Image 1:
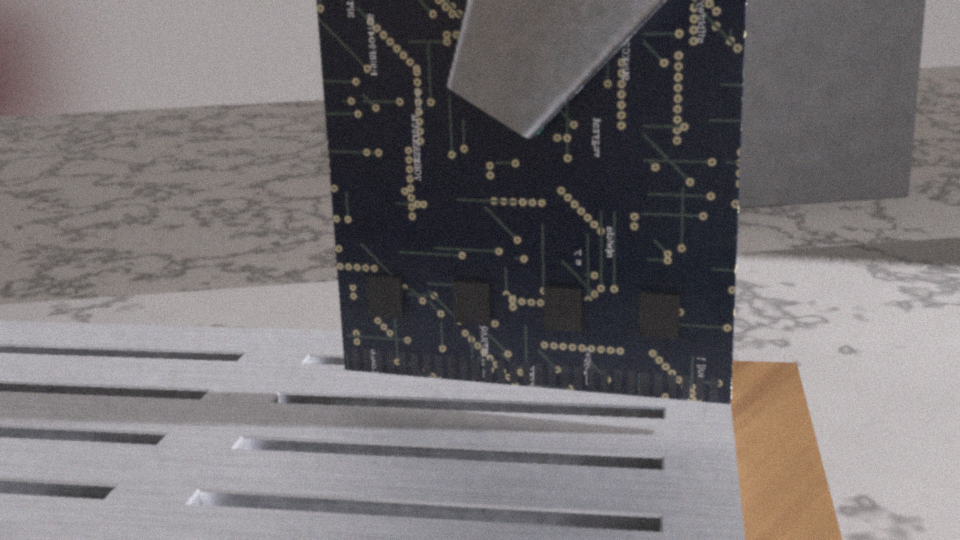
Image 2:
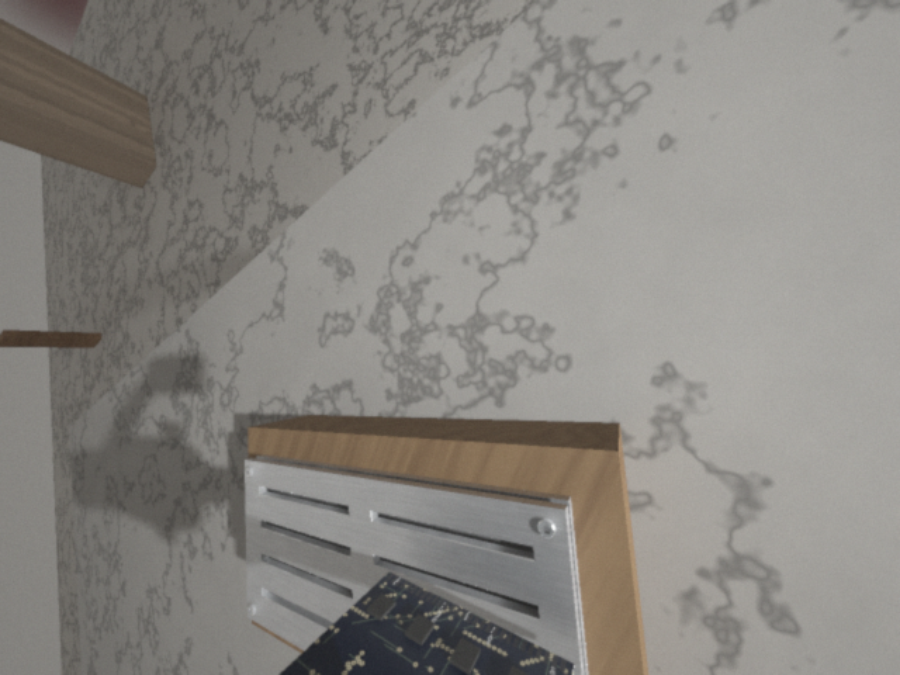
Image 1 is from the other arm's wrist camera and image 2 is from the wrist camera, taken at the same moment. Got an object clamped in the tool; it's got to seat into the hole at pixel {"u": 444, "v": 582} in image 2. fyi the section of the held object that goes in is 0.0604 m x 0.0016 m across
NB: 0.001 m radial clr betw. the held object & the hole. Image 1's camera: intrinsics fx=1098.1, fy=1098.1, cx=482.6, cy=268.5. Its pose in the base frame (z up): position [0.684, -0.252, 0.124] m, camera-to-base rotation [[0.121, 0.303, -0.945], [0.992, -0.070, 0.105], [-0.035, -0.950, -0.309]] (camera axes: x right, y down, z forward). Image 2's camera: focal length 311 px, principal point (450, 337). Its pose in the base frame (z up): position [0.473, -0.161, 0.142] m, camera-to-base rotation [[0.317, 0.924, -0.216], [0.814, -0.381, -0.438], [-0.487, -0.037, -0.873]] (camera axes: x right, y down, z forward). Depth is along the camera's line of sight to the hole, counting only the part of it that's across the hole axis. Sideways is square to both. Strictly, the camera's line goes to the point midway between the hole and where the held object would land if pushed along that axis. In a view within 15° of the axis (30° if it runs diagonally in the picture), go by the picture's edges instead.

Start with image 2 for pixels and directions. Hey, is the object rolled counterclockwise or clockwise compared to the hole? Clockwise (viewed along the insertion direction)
clockwise

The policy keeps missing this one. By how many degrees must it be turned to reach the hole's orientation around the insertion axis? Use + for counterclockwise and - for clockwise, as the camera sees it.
7°

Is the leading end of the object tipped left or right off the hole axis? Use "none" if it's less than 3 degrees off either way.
none

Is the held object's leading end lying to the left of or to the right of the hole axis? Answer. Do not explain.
right
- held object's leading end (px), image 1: (529, 384)
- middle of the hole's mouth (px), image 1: (463, 404)
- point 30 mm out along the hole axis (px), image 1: (455, 221)
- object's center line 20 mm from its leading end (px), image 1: (526, 259)
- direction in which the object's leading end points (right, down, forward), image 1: [0.03, 0.95, 0.30]
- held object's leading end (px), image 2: (467, 612)
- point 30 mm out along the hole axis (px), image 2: (383, 661)
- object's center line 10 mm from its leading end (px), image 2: (451, 639)
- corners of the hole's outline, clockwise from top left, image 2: (373, 555), (537, 606), (539, 619), (373, 565)
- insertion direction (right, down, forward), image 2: [0.49, 0.04, 0.87]
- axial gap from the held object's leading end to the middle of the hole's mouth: 5 mm
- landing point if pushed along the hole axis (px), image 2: (474, 600)
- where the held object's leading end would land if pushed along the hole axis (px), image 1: (529, 414)

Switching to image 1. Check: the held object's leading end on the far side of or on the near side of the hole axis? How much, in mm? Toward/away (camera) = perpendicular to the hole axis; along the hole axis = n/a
near side, 4 mm

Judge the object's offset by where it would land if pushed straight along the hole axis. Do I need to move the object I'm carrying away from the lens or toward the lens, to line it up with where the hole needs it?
I need to move it away from the lens.
